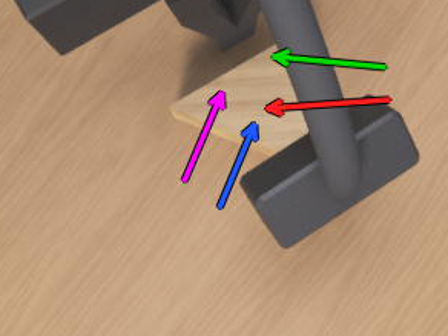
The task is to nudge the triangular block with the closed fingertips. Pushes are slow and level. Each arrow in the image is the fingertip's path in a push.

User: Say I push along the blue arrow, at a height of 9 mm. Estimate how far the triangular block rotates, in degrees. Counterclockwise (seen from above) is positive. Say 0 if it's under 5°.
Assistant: 0
